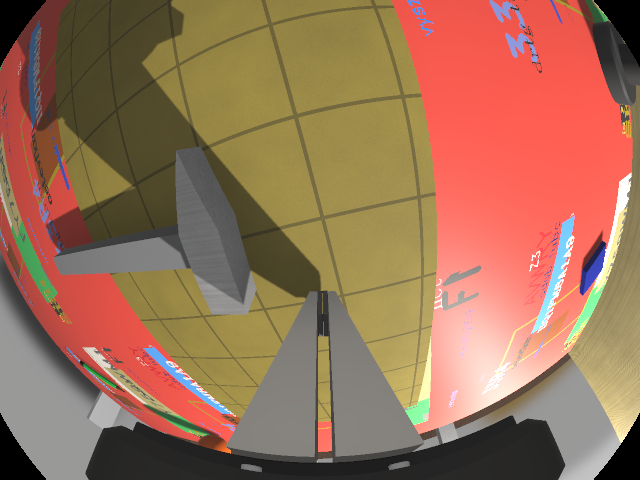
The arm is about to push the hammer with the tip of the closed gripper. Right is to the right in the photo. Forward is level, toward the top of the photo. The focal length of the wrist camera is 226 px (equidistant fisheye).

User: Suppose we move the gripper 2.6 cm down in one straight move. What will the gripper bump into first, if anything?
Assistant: The table

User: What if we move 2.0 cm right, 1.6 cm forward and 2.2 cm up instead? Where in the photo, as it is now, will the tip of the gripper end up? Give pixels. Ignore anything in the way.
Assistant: [370, 307]
